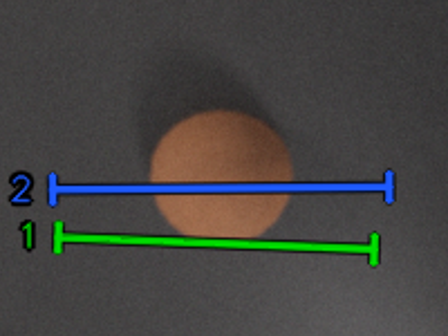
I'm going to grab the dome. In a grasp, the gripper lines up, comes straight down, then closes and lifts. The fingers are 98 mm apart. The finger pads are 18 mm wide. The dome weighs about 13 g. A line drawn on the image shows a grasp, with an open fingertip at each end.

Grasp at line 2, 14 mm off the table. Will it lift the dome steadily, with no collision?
No.
